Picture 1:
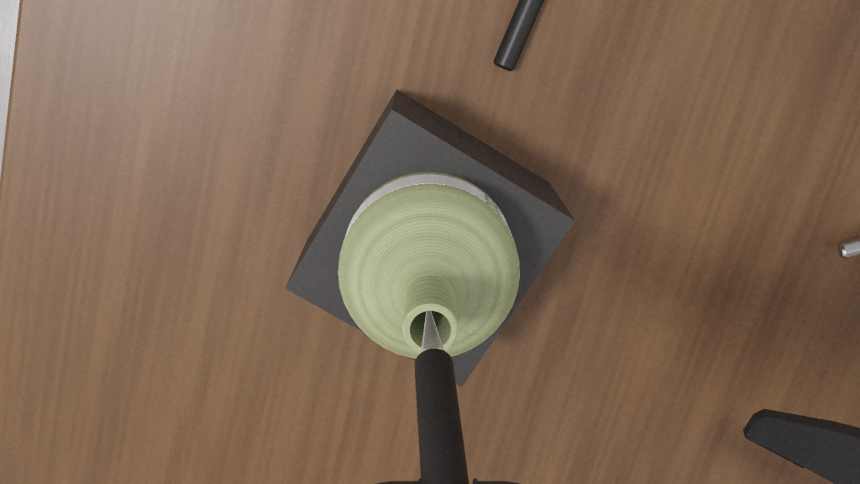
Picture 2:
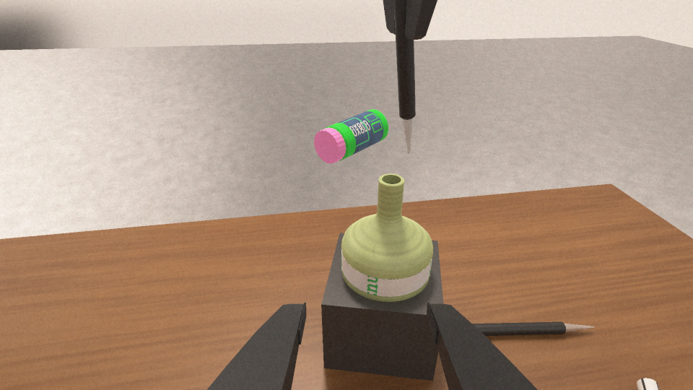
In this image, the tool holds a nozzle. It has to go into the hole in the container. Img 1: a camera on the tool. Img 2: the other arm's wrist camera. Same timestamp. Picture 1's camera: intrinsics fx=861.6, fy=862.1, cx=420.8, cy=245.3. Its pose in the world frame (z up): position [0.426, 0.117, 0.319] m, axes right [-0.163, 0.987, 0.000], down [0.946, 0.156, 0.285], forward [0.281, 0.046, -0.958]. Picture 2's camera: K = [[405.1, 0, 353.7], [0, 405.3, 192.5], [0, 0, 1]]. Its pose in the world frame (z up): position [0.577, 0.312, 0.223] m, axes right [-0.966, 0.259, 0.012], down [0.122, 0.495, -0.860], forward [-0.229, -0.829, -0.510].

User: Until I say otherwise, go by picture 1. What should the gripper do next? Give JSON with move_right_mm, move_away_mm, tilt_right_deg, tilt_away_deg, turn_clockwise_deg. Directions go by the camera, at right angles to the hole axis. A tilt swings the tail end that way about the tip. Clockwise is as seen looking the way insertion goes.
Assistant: {"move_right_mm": 0.3, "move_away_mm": 10.0, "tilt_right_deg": -2, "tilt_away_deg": -9, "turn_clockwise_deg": 0}
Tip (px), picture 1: [428, 312]
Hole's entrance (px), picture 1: [430, 330]
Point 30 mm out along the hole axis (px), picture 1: [431, 382]
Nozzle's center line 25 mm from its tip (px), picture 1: [434, 372]
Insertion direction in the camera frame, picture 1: [0.00, -0.29, 0.96]
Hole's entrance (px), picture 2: [391, 179]
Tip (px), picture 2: [408, 153]
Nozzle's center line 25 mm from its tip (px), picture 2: [407, 110]
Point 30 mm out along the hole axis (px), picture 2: [395, 126]
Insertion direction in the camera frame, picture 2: [-0.01, 0.86, 0.51]
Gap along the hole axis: 13.3 mm
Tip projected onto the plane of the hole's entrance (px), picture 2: [406, 175]
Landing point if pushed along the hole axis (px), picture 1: [428, 292]
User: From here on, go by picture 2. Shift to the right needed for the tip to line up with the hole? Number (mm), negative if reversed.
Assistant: -8.1
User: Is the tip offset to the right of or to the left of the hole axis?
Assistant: Right
